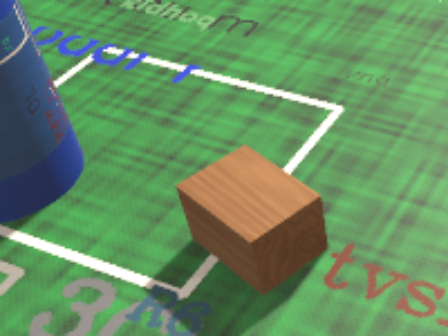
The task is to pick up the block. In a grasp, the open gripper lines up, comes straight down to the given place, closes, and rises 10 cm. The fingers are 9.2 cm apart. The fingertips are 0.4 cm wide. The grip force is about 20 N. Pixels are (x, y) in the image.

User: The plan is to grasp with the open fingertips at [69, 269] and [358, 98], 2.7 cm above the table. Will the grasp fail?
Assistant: Yes
